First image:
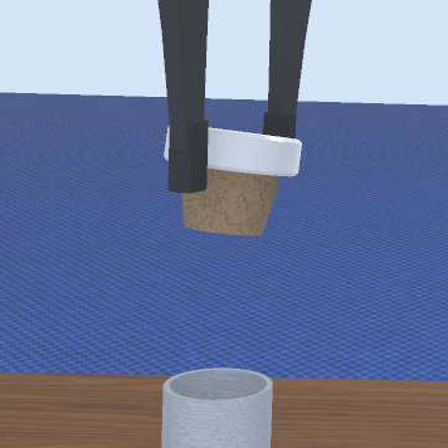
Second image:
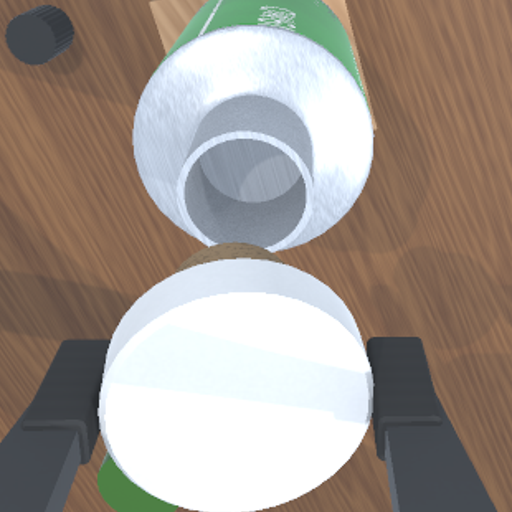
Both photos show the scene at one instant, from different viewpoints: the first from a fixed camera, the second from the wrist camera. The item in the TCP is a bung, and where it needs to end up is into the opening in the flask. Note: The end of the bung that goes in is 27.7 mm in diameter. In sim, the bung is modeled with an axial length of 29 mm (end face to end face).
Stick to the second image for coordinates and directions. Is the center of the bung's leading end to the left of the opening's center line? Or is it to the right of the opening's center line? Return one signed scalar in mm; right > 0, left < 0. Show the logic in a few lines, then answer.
Leading end at (232, 299), opening at (245, 196)
Gap along the axis ≈ 46.2 mm
Pushed straight in, it lands at (248, 194)
Its miss has a component of 2.8 px right
Scale that way ≈ 4.35 px/mm
Offset = 2.8 / 4.35 = 0.6 mm
So: 0.6
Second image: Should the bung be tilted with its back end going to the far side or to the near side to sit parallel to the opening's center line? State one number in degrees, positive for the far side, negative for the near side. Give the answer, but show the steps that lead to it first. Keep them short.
If it were straight, the bung would be seen about 31° from end-on
It's seen about 33° from end-on
Its back end leans 33 - 31 = 2° to the far side, so its leading end points to the near side
So: -2
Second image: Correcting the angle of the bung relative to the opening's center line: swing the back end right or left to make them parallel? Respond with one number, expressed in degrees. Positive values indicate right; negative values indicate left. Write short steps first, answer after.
Leading end at (232, 299)
20 mm back along its center line: (237, 373)
If it were straight, that would be at (221, 369)
The difference has a component of 16.5 px right
At about 6.66 px/mm, that's 16.5 / 6.66 = 2.5 mm
Its back end leans asin(2.5 / 20) = 7° that way, so its leading end points left
So: -7
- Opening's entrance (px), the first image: (218, 384)
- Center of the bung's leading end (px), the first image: (223, 229)
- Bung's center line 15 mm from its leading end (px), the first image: (230, 179)
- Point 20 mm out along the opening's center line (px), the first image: (220, 318)
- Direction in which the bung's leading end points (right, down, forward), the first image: [-0.13, 0.99, -0.01]
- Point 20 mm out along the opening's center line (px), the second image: (239, 235)
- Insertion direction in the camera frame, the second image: [-0.02, -0.34, 0.94]
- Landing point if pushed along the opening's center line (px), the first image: (218, 383)
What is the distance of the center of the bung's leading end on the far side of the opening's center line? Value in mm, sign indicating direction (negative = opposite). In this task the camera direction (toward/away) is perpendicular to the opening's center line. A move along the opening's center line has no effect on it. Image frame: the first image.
0.9
